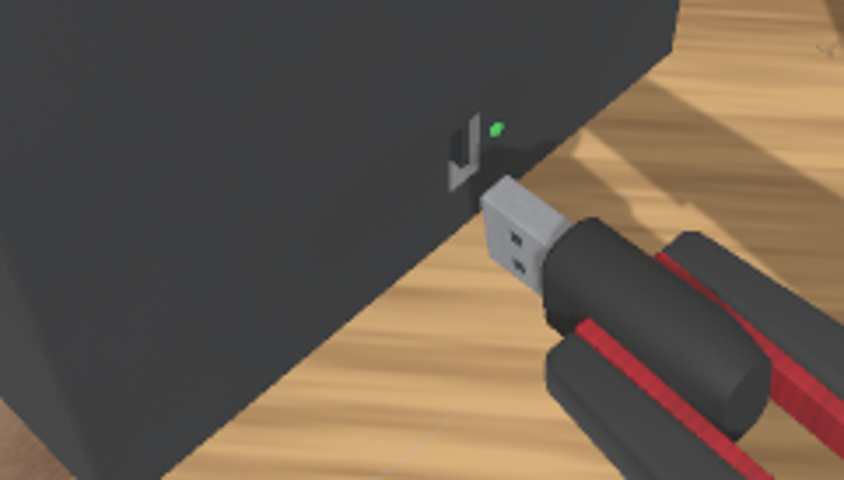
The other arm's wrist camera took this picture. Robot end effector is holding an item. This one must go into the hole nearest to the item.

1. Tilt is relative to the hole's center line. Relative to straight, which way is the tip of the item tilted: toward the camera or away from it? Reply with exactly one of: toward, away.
away
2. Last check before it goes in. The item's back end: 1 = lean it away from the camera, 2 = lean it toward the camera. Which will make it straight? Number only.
1
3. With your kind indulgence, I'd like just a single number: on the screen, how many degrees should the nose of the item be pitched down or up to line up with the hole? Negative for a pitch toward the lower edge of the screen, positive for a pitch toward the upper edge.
+4°
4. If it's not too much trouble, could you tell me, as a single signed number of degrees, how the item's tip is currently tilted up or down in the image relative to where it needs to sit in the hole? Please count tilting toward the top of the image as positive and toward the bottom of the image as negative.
-4°
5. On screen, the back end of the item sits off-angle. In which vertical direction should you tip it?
Down
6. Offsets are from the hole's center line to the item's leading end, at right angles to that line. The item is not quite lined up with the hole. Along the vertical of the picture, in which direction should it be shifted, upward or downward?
Upward
